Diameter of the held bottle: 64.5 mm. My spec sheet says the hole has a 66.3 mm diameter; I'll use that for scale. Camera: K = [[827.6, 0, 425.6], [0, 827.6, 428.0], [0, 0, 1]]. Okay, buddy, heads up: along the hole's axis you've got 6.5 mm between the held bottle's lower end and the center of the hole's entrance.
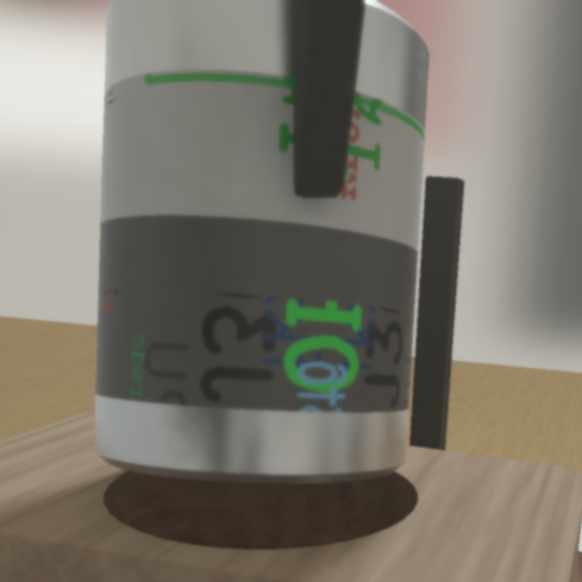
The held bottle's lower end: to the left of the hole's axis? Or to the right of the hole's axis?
left
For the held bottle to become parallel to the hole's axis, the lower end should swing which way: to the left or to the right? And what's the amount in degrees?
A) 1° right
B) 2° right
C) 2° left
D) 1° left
B
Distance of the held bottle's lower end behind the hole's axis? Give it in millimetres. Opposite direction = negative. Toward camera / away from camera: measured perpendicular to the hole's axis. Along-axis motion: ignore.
-0.4
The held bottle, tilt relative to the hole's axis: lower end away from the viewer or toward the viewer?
toward
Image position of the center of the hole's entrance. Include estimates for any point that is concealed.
(266, 489)
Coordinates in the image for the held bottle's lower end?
(255, 461)
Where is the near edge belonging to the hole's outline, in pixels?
(266, 549)
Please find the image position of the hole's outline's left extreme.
(105, 489)
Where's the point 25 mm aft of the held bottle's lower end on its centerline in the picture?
(260, 344)
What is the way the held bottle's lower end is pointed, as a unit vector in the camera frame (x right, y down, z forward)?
[-0.06, 0.99, 0.08]
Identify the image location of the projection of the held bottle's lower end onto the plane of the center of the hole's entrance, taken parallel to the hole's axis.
(254, 489)
